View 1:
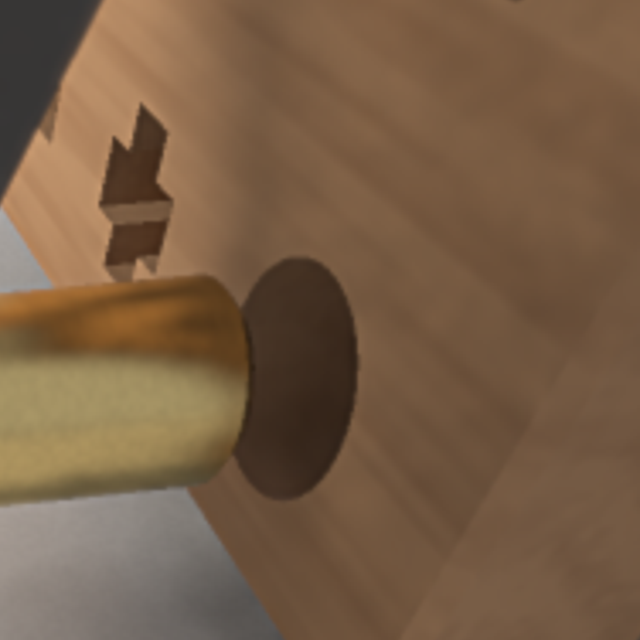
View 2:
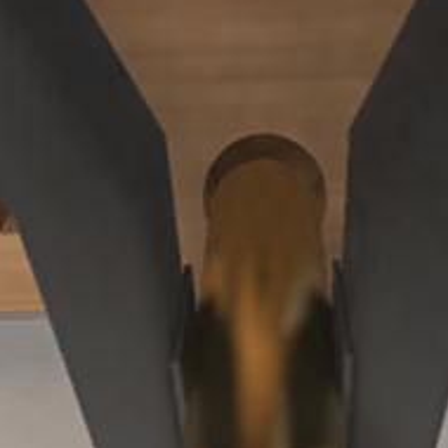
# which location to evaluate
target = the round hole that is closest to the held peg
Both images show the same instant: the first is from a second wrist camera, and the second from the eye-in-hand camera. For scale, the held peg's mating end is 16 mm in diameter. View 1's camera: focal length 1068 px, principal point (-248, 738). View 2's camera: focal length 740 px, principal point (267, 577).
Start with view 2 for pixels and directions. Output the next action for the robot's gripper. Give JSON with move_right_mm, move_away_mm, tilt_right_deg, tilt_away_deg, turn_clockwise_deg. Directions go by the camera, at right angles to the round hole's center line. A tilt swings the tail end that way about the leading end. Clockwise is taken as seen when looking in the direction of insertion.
{"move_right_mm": 0.0, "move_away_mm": 0.8, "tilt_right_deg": 0, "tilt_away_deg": 0, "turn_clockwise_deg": 0}
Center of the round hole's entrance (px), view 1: (284, 383)
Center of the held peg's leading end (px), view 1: (207, 382)
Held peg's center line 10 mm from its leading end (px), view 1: (85, 394)
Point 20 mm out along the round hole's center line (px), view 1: (42, 407)
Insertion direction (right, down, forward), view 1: [0.99, -0.12, 0.06]
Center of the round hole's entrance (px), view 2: (264, 201)
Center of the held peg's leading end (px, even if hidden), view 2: (264, 215)
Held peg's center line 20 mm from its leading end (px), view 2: (264, 286)
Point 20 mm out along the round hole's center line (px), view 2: (264, 266)
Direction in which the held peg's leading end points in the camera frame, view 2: [0.00, -0.76, 0.65]
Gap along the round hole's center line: 6.7 mm
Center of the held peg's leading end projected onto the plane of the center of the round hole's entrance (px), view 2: (264, 196)
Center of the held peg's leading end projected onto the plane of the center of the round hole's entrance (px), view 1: (287, 373)
